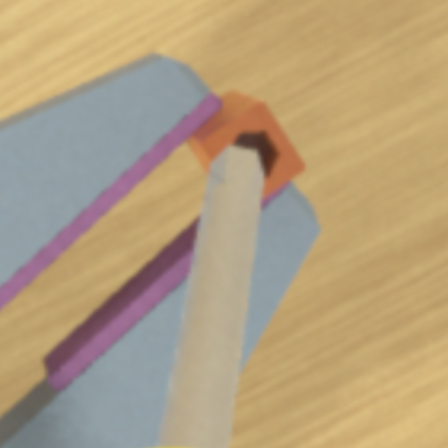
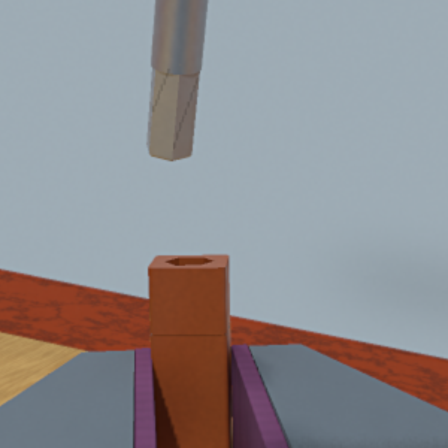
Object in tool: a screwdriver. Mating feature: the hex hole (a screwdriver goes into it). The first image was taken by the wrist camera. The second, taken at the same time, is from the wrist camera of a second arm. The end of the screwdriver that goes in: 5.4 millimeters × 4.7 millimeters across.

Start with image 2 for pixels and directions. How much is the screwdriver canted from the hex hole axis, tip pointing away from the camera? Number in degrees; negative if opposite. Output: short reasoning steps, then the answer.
If it were straight, the screwdriver would be seen about 85° from end-on
It's seen about 67° from end-on
Its rear end leans 85 - 67 = 18° towards the camera, so its tip points away from the camera
Answer: +18
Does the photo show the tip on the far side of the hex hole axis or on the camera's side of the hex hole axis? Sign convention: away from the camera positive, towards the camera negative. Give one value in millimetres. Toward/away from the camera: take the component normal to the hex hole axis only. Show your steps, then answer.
Tip at (168, 152), hex hole at (189, 261)
Gap along the axis ≈ 12.7 mm
Pushed straight in, it lands at (172, 266)
Its miss has a component of 4.5 px towards the camera
Scale that way ≈ 1.65 px/mm
Offset = 4.5 / 1.65 = 2.7 mm
Answer: -2.7
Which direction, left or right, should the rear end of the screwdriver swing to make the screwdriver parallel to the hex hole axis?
Left
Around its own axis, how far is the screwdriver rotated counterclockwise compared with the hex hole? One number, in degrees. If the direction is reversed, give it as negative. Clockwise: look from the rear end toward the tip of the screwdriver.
-16
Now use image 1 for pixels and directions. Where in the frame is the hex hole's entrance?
(253, 155)
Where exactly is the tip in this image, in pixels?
(237, 169)
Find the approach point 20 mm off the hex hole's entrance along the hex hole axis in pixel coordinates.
(282, 172)
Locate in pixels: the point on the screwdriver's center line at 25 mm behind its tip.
(220, 274)
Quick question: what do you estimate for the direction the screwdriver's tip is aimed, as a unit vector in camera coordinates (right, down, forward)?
[0.16, -0.50, 0.85]
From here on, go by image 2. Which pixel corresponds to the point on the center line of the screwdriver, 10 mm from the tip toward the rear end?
(176, 66)
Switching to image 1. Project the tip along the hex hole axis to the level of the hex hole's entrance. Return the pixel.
(221, 158)
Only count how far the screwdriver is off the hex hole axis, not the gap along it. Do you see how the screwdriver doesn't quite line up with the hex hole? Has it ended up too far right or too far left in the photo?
It's ended up too far left.
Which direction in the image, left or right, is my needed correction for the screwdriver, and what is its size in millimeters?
Right, 3.3 mm
